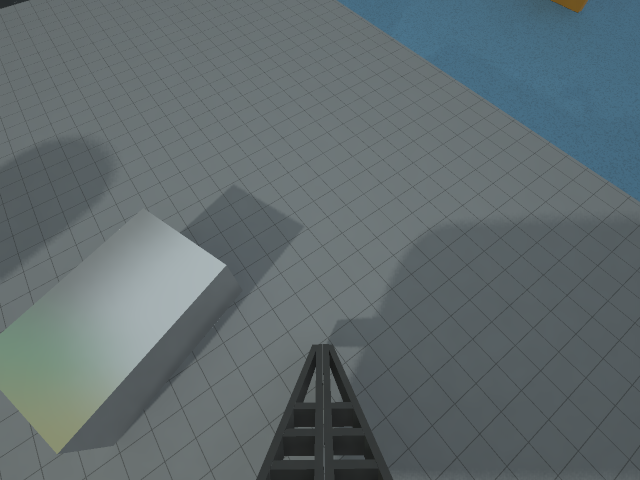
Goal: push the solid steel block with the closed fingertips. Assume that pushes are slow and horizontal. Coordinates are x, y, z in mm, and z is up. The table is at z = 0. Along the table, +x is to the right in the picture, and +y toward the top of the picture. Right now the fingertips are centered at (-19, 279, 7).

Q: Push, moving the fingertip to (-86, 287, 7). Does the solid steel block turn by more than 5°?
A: No

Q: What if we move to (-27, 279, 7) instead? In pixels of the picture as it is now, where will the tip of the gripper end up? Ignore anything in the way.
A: (298, 351)
